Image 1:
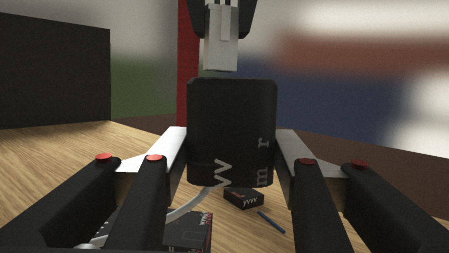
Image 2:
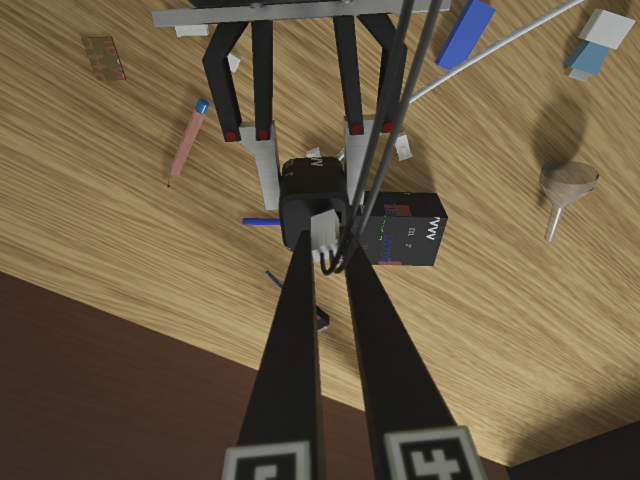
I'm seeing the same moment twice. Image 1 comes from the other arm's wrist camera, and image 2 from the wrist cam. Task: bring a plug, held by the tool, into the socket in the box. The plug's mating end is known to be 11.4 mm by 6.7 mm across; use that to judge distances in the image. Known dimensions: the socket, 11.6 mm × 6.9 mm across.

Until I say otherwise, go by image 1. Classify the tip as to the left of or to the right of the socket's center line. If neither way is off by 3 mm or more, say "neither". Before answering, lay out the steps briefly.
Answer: Tip at (219,71), socket at (213,77)
Gap along the axis ≈ 2.6 mm
Pushed straight in, it lands at (219,78)
Its miss has a component of 5.5 px to the right
Scale that way ≈ 2.58 px/mm
Offset = 5.5 / 2.58 = 2.1 mm
=> neither
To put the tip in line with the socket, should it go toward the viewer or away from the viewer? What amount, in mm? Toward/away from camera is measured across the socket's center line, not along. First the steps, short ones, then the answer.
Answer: Image 1: tip at (219,71), socket at (213,77)
Image 2: tip at (325,217), socket at (329,218)
Let g be the gap along the axis, d the offset away from image 1's camera, and s the offset to the right in image 1
s ≈ 2.1 mm
In image 1 it looks 2.5 mm out along the axis: 1.0 g + 0.02 d = 2.5
In image 2 it looks -0.4 mm out along the axis: 0.58 g + 0.82 d = -0.4
Solving: g = 2.5 mm, d = -2.3 mm
=> Away, 2.3 mm
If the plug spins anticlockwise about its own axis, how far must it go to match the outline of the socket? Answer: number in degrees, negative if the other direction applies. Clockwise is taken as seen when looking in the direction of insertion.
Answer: -21
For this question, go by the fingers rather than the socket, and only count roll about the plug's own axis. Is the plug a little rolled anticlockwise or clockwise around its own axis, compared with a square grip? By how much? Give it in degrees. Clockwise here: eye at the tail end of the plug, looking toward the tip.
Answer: Anticlockwise, 19°
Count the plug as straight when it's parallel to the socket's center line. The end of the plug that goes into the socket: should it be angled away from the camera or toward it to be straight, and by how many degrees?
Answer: Away from the camera, 5°
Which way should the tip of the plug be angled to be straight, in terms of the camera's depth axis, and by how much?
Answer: Away from the camera, 5°
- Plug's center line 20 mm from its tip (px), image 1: (221,17)
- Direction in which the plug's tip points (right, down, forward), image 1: [-0.05, 0.99, 0.10]
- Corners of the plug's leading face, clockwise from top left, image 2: (311,216), (333,208), (338,218), (317,226)
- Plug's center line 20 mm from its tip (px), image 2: (326,247)
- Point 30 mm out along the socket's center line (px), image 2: (333,259)
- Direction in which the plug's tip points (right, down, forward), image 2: [-0.02, -0.68, 0.73]
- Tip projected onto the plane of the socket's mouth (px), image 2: (324,214)
